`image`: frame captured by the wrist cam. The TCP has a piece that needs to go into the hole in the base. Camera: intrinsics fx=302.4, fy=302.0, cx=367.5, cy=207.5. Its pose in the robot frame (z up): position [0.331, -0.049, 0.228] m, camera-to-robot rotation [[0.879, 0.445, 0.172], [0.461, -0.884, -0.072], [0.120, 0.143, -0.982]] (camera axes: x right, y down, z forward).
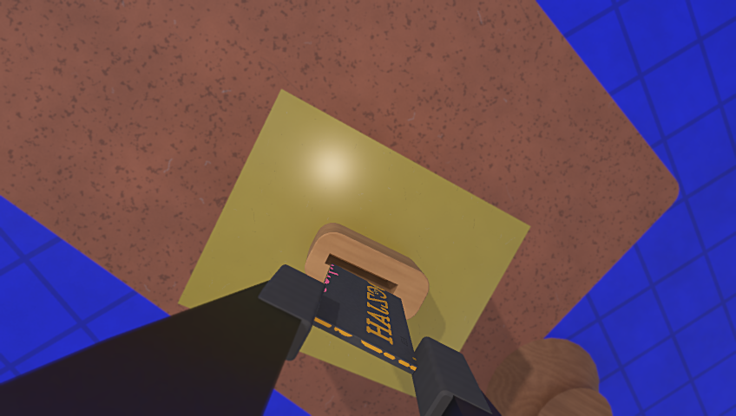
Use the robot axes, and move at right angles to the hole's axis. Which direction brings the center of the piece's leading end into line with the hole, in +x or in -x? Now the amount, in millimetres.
-x, 0.1 mm

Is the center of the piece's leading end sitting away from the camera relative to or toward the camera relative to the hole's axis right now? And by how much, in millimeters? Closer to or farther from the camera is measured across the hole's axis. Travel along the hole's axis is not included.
0.0 mm

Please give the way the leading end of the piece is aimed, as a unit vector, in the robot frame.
[0.11, 0.06, -0.99]

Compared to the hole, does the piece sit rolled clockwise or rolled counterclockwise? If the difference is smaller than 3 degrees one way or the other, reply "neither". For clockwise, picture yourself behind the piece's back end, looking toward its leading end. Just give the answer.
neither

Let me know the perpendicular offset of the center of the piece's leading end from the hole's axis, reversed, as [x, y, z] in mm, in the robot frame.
[-0.1, -0.1, 0.0]

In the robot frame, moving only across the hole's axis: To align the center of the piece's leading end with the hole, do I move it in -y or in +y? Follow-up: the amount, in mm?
-y, 0.1 mm

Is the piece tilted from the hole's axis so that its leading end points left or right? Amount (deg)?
Right, 7 degrees

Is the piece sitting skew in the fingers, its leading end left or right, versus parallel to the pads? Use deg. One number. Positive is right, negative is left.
0

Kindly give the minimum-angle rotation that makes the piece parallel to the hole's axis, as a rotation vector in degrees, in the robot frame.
[-3, 6, 0]
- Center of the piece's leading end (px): (365, 283)
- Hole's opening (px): (362, 274)
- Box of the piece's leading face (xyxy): [328, 262, 401, 303]
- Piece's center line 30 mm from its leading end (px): (363, 340)
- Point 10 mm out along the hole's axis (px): (365, 286)
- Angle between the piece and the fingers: 0 degrees
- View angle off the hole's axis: 21 degrees
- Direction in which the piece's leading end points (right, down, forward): [0.00, -0.15, 0.99]
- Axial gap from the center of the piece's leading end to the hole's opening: 7.9 mm
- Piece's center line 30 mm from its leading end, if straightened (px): (381, 339)
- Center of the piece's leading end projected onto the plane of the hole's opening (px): (362, 274)
